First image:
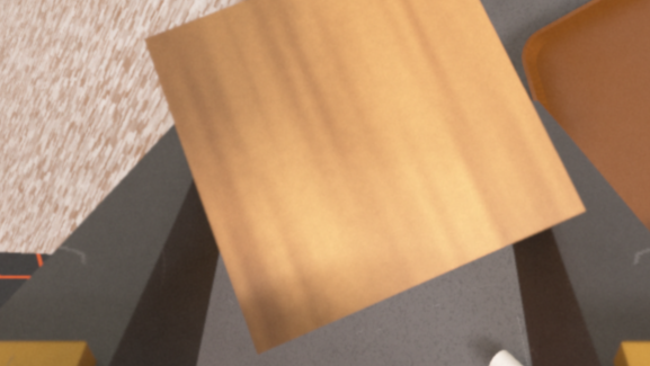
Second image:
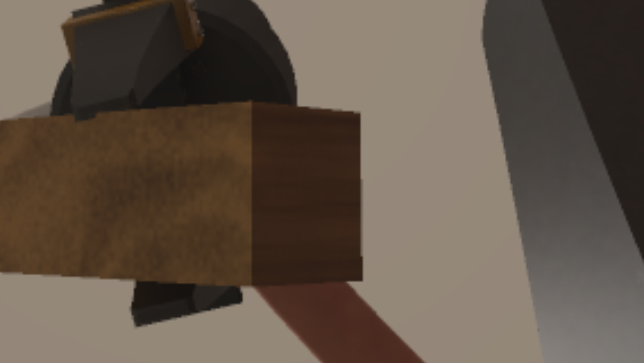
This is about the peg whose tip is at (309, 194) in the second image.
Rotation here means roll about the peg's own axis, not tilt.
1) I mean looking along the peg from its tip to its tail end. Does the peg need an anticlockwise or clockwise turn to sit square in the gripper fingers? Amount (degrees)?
anticlockwise, 23 deg

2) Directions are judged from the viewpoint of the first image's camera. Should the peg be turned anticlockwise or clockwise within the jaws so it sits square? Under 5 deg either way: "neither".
clockwise

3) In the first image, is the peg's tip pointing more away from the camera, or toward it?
away

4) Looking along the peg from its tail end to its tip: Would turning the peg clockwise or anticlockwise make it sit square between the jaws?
clockwise

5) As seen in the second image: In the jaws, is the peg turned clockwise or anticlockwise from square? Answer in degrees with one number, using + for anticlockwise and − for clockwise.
-23
